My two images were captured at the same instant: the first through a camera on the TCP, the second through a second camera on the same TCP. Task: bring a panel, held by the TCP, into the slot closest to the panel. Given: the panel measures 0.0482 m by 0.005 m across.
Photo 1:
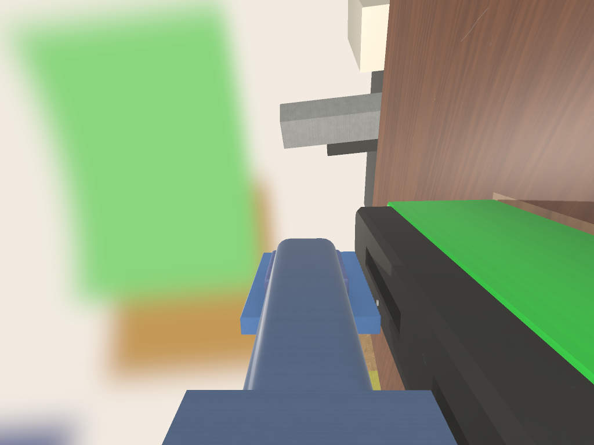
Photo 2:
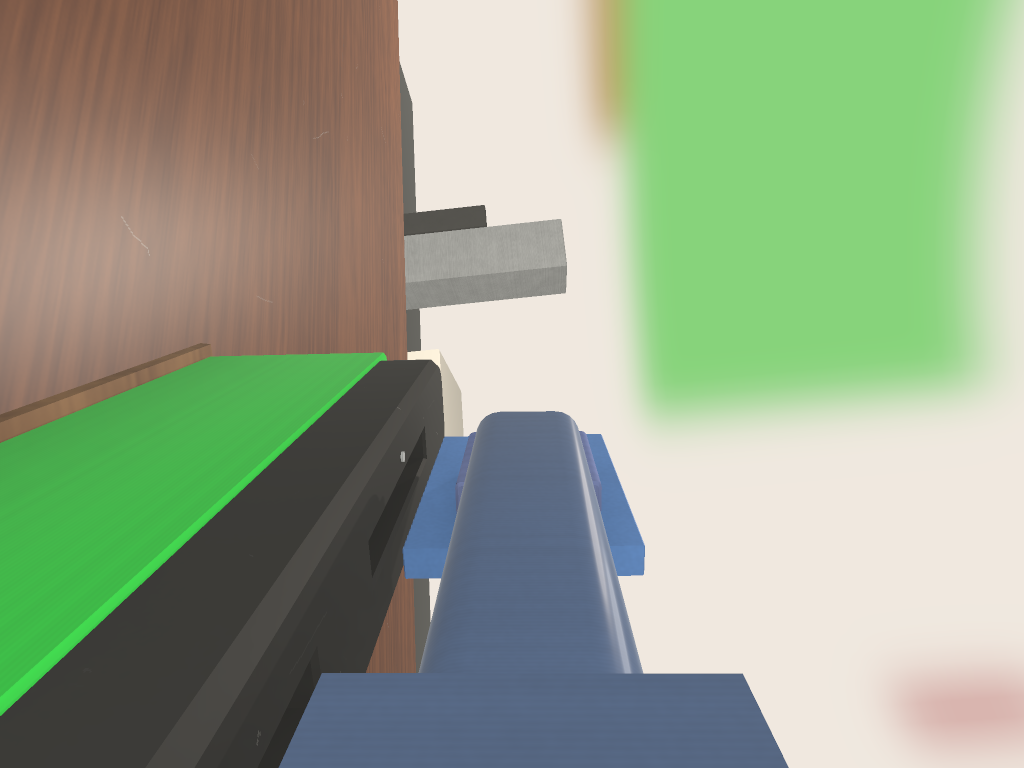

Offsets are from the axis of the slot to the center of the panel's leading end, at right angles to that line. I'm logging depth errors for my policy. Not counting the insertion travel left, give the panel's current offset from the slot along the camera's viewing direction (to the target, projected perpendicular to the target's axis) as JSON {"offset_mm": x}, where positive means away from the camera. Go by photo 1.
{"offset_mm": -1}
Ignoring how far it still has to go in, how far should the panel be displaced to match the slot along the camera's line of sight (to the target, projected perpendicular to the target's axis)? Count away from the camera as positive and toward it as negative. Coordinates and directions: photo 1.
+1 mm
